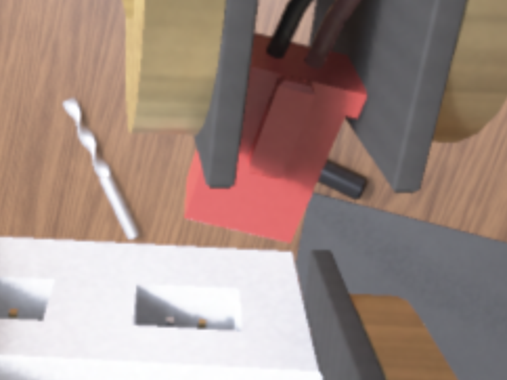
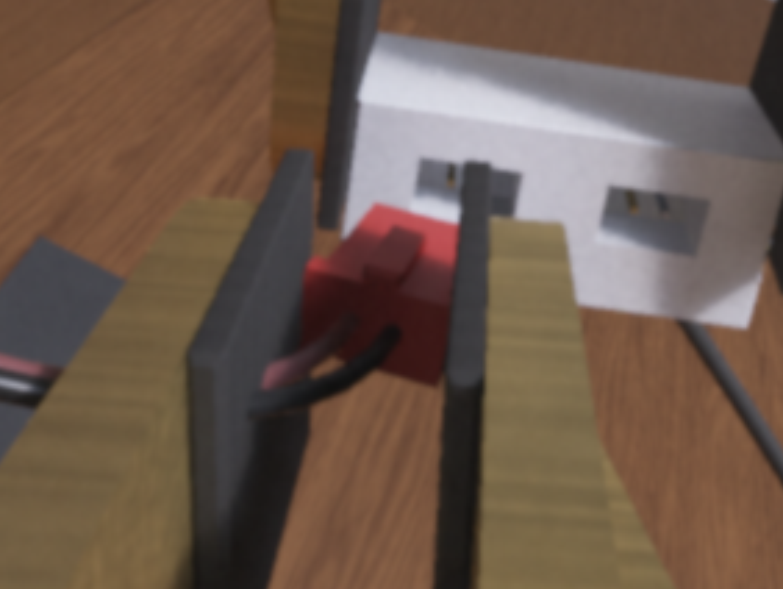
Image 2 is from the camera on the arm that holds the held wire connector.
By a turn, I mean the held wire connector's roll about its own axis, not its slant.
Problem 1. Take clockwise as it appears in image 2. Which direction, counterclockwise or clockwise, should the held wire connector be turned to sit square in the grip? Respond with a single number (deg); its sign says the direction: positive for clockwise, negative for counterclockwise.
-8

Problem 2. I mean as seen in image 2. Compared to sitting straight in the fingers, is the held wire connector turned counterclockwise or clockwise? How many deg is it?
8° clockwise
